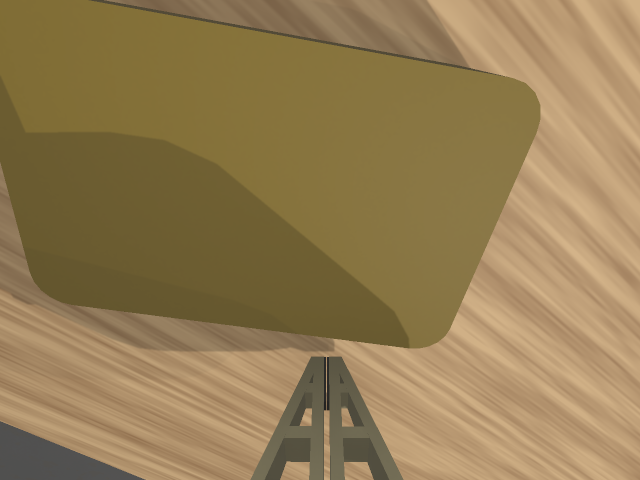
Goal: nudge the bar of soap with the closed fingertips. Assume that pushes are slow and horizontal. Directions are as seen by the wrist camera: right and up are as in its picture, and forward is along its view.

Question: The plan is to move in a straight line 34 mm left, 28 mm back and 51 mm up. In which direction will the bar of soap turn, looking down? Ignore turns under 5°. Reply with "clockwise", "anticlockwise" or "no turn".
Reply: clockwise
